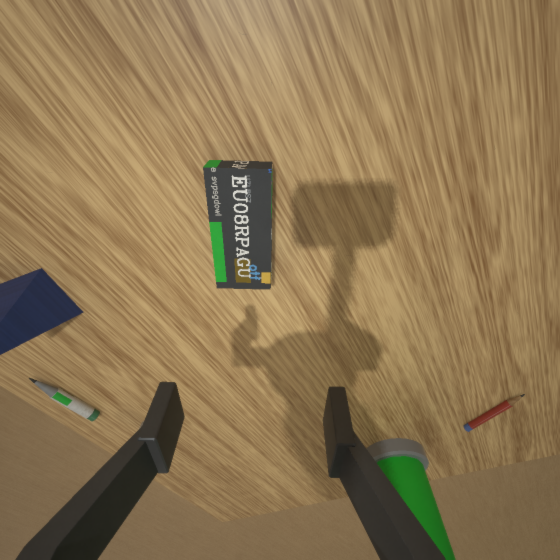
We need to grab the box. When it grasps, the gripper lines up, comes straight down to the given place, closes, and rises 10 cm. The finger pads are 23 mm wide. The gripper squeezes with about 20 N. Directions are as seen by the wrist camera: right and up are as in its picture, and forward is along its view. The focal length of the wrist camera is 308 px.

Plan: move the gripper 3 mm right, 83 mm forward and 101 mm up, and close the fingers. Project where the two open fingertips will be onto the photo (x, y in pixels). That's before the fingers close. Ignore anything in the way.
(222, 212) and (312, 215)

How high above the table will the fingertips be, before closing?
26 mm

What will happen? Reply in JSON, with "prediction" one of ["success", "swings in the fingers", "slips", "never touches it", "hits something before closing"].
{"prediction": "never touches it"}

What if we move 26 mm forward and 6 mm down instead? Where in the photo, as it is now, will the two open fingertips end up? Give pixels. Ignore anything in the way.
(196, 392) and (318, 395)

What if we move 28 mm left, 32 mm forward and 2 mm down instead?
(149, 379) and (266, 383)
